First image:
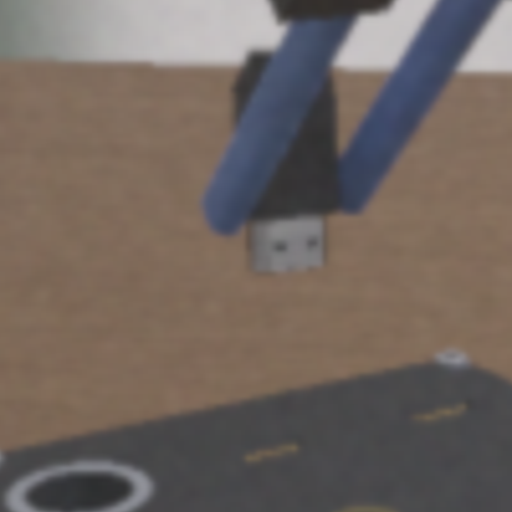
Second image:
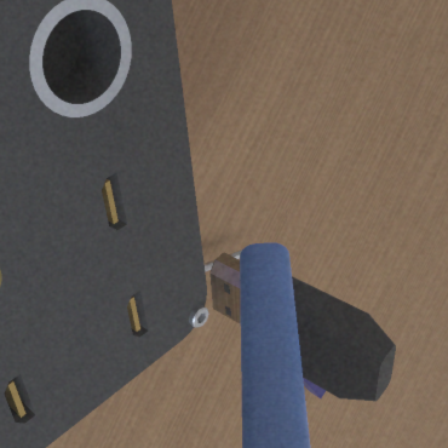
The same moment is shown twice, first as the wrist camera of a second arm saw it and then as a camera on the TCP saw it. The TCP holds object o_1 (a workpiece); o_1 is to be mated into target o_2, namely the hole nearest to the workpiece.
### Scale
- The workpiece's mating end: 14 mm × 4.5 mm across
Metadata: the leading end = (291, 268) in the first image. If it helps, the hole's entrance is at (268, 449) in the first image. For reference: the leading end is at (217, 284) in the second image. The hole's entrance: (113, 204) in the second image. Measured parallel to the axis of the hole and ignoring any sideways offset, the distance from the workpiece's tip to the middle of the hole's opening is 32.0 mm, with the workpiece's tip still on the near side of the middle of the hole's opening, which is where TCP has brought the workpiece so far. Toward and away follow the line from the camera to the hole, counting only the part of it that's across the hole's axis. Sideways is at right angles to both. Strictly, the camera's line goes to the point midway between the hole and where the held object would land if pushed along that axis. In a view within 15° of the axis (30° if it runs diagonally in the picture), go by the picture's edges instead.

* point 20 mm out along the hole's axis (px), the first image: (263, 341)
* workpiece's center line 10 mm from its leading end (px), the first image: (288, 209)
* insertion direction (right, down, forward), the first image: [0.03, 0.93, 0.36]
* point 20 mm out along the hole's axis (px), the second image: (174, 238)
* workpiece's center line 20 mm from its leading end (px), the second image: (303, 329)
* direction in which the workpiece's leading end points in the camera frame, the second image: [-0.77, -0.34, 0.54]
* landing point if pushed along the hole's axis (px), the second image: (117, 224)
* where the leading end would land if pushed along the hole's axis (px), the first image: (297, 442)
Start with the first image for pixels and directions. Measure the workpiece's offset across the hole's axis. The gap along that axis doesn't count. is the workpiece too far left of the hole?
no
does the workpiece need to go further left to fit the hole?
yes
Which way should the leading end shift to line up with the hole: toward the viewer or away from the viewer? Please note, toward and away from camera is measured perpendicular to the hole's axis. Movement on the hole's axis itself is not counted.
toward
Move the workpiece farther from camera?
No
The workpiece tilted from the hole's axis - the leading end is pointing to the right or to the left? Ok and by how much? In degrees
0.2 degrees left
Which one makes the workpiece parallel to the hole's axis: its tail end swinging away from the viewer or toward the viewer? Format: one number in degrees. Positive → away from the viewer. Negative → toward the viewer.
-5.9
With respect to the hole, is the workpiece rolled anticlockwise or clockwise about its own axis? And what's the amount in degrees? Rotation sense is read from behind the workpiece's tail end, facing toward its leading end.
0.3 degrees anticlockwise
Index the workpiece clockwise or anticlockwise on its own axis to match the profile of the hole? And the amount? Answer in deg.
0.3 degrees clockwise
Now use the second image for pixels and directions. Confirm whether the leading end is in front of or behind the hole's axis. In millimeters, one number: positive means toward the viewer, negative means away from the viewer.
-4
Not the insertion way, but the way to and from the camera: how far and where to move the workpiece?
4 mm closer to the camera
